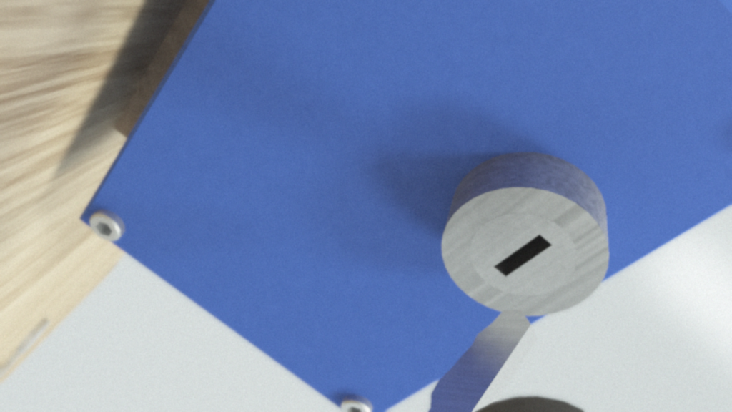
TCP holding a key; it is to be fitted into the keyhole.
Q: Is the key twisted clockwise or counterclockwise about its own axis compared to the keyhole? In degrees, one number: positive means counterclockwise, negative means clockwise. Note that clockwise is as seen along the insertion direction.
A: -21
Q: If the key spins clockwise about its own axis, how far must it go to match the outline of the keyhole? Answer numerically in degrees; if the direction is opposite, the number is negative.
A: -21
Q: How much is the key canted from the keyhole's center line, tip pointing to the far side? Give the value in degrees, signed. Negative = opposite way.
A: -1
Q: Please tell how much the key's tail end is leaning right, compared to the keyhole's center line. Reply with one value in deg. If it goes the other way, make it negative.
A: -21
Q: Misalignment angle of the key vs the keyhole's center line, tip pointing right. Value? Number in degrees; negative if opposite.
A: +21
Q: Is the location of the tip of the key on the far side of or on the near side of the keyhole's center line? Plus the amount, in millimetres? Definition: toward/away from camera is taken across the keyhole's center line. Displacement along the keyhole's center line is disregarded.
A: 4 mm to the far side
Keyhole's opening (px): [522, 255]
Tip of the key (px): [515, 316]
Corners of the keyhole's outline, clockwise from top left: [493, 266], [539, 233], [552, 244], [505, 276]
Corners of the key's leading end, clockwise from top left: [504, 309], [520, 309], [526, 323], [510, 322]
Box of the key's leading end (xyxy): [504, 309, 526, 323]
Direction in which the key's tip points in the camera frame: [0.59, -0.50, 0.64]
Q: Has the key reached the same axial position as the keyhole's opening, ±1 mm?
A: No
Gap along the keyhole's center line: 8 mm
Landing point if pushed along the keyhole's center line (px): [519, 275]
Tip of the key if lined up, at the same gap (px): [517, 296]
